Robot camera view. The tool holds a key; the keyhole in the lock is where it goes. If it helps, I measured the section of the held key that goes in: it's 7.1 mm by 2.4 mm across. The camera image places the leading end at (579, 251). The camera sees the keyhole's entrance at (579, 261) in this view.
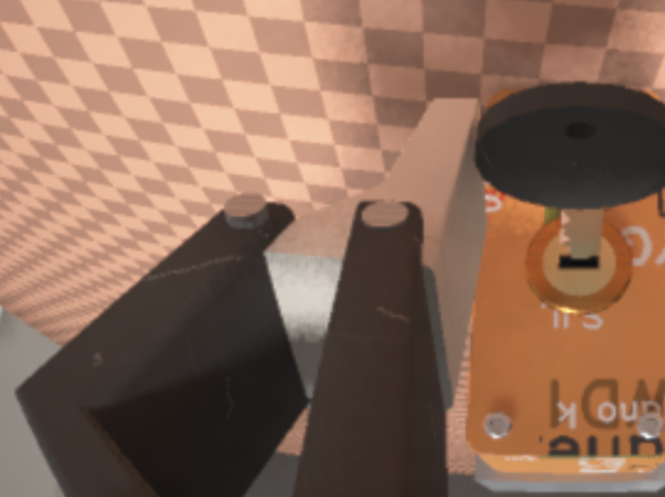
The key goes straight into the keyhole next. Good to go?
Yes. It's lined up and straight, so slide it straight in.
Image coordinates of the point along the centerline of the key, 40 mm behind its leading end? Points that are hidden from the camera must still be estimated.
(579, 131)
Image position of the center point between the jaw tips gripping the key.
(579, 167)
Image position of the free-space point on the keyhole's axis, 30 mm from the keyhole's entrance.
(579, 186)
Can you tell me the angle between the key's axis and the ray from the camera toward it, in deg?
22 degrees
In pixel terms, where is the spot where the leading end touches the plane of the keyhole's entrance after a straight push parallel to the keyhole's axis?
(579, 262)
